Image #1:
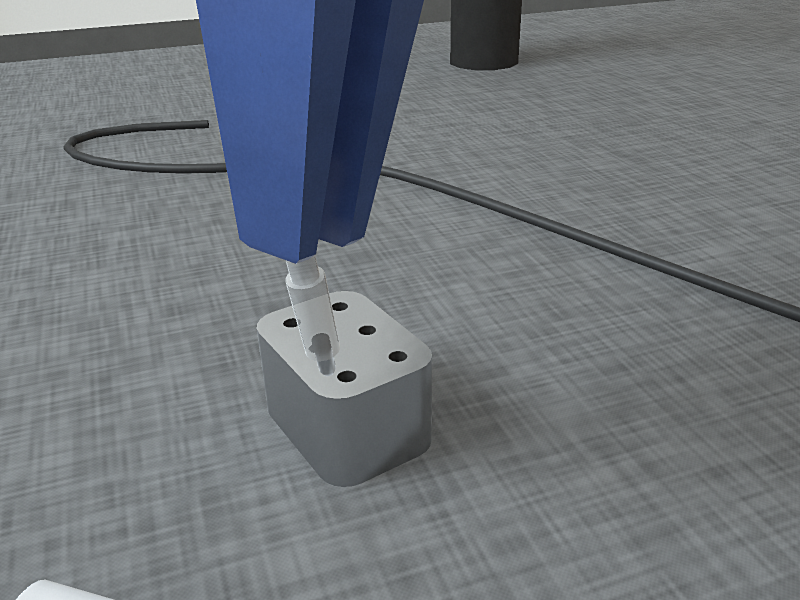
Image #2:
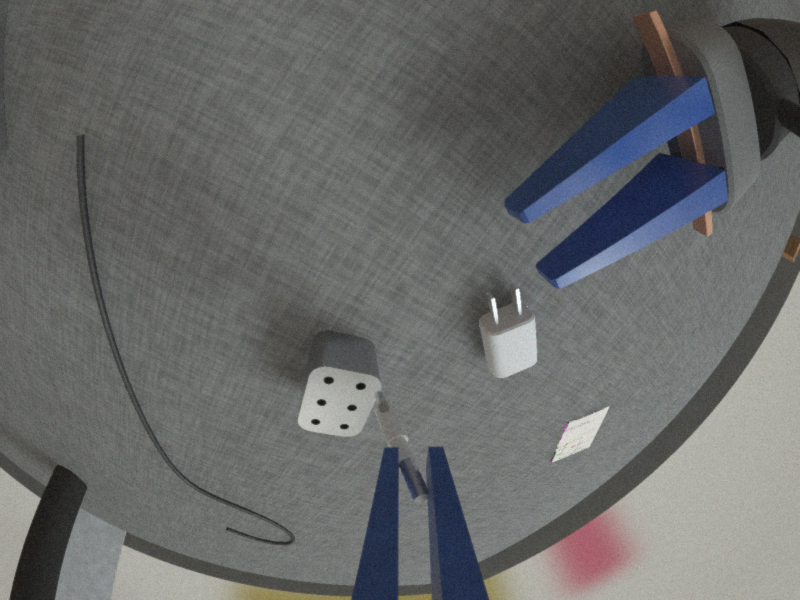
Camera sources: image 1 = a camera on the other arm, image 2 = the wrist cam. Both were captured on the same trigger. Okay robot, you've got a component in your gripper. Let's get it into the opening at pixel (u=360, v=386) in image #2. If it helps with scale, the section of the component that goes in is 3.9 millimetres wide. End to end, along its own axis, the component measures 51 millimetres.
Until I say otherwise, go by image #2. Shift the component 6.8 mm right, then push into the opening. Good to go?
No. That move goes the wrong way. Swing the component's rear end 9° left, pivoting on its tip. Shift the component 6.8 mm left. Then guide it straight in.

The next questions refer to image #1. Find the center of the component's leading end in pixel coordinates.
[328, 372]

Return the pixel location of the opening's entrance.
[346, 376]

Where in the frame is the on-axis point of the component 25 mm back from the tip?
[306, 283]

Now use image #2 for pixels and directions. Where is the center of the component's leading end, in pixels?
[377, 392]

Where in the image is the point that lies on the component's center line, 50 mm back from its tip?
[420, 495]

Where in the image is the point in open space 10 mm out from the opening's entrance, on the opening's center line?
[362, 403]

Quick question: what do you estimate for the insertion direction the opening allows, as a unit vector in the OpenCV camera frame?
[-0.16, -0.48, 0.87]

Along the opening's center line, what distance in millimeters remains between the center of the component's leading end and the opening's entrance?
5.5 mm

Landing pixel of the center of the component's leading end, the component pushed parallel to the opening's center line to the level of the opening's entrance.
[376, 383]

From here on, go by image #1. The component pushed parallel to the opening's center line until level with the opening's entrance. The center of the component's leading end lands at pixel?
[330, 392]

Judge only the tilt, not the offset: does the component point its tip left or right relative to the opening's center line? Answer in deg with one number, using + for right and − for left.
7

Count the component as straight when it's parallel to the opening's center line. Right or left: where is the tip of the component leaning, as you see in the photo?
right
